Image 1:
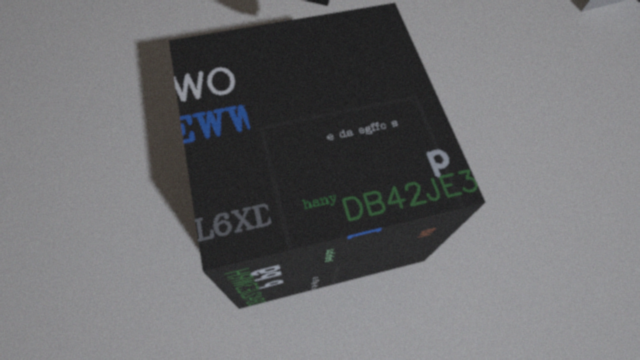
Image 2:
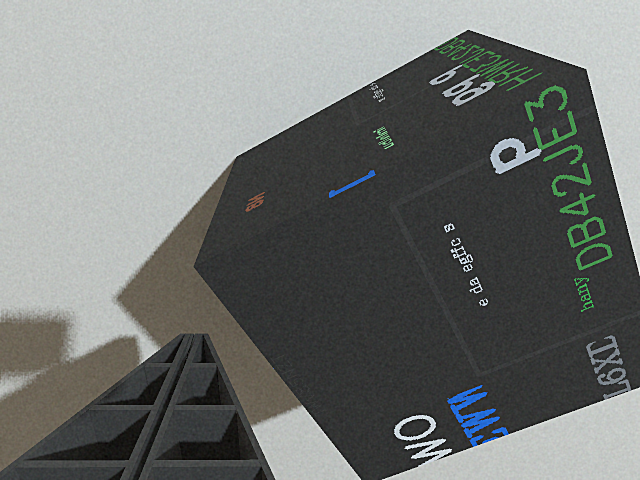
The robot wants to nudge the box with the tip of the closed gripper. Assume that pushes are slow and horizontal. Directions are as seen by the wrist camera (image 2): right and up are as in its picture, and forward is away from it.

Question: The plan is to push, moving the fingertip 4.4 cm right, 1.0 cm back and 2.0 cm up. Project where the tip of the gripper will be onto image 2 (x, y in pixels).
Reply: (336, 290)

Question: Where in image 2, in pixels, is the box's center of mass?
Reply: (418, 250)

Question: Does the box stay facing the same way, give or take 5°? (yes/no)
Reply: no
